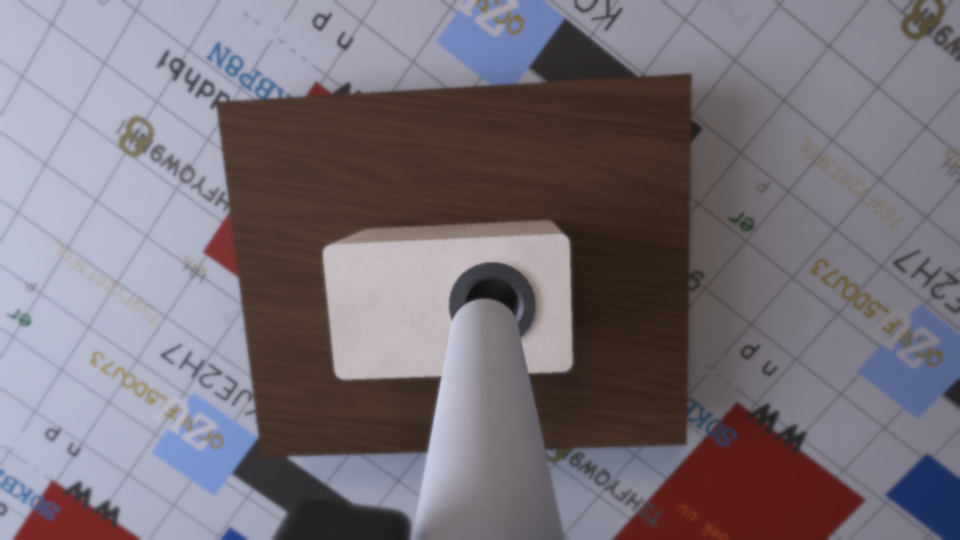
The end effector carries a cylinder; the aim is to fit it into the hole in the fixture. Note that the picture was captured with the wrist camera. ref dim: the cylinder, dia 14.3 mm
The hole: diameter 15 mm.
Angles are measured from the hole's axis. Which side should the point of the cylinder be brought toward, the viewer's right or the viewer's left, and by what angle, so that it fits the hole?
The viewer's right, 2°
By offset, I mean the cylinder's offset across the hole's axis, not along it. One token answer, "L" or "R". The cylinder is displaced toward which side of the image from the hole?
L
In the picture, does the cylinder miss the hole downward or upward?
It misses upward in the picture.
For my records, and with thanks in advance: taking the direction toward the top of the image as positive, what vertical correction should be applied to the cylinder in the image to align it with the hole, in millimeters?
-4 mm
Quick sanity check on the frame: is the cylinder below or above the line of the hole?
Above
